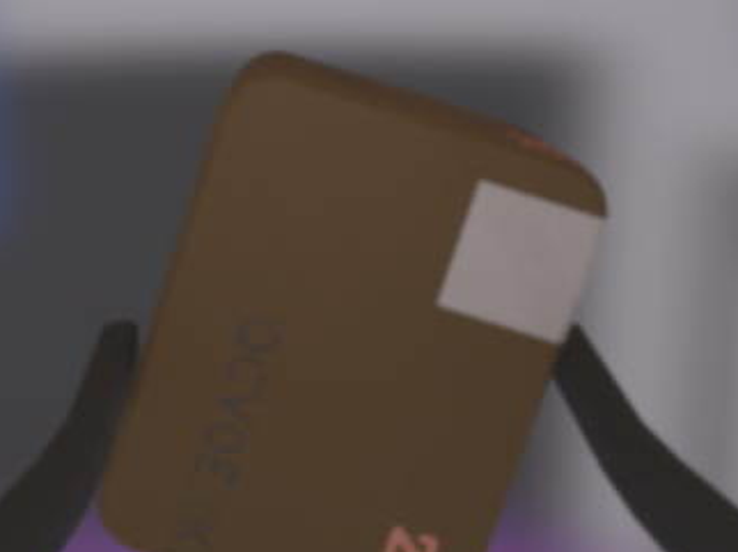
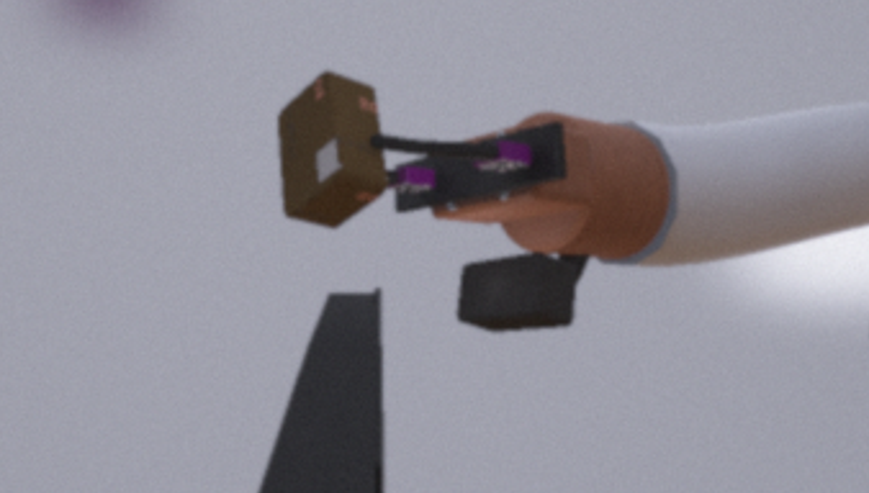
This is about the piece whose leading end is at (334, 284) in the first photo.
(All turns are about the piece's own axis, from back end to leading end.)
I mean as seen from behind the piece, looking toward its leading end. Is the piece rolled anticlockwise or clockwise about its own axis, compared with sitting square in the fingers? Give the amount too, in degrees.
18° clockwise
